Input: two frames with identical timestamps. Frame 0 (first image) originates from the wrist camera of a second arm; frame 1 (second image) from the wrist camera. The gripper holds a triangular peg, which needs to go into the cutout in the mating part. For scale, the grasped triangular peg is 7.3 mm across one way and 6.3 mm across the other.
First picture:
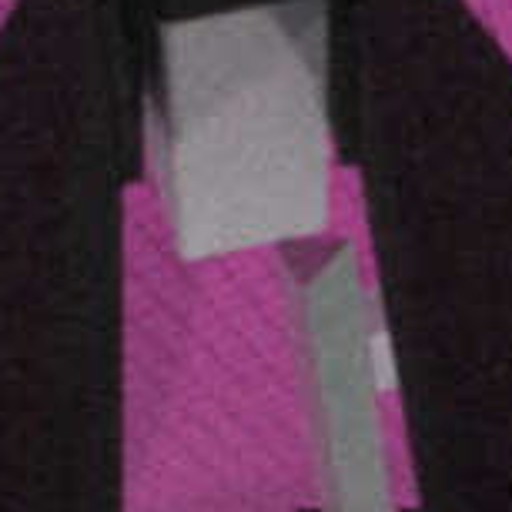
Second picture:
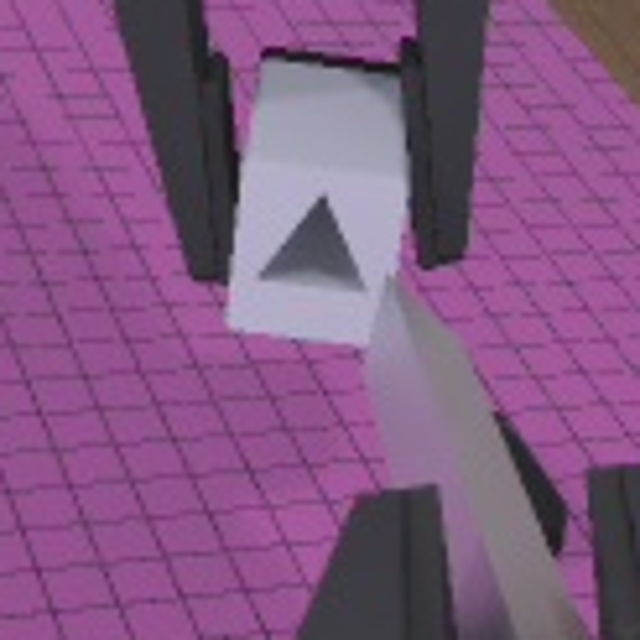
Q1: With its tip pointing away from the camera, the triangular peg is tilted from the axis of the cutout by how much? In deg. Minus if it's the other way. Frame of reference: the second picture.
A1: 5
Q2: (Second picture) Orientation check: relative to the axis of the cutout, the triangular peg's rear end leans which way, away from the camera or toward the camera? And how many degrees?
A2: 5° toward
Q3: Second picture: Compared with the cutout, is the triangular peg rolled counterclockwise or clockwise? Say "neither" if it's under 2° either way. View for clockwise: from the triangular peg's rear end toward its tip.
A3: counterclockwise
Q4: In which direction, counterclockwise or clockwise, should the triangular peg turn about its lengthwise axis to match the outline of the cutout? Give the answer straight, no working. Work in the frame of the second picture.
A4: clockwise
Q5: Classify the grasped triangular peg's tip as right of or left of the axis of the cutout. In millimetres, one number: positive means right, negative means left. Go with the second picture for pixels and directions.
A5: 6.4
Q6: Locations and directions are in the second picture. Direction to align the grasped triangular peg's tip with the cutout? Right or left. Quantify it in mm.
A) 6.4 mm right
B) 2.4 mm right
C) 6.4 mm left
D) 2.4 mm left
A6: C
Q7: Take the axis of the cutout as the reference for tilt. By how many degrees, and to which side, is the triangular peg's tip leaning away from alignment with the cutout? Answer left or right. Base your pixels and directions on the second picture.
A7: 6 degrees, left
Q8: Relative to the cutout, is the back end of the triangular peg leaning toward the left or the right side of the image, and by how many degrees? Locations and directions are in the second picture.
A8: Toward the right side, 6 degrees
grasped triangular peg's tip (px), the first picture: (308, 254)
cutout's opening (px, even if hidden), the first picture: (234, 184)
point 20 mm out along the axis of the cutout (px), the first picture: (241, 334)
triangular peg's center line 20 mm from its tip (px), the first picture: (333, 402)
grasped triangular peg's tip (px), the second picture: (403, 327)
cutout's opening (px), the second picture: (315, 255)
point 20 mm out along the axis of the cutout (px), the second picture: (307, 368)
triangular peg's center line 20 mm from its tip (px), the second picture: (438, 428)
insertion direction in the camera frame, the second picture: [0.00, -0.51, 0.86]
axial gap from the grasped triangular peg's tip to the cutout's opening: 11.1 mm
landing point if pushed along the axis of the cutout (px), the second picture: (402, 267)
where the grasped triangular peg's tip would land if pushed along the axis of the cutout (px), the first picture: (308, 167)
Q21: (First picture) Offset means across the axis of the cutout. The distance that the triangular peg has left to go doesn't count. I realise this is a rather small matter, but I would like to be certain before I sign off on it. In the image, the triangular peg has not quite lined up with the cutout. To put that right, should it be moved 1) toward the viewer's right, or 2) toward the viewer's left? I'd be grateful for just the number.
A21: 2
